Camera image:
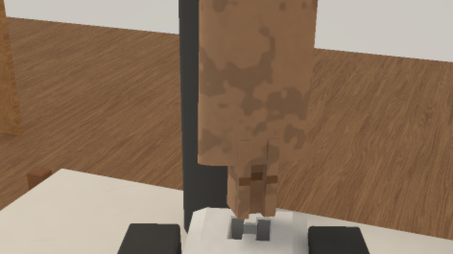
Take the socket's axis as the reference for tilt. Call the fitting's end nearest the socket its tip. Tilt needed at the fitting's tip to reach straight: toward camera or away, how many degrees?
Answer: Away, 8°

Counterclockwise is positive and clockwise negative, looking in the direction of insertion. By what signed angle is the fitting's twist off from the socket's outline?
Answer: +21°
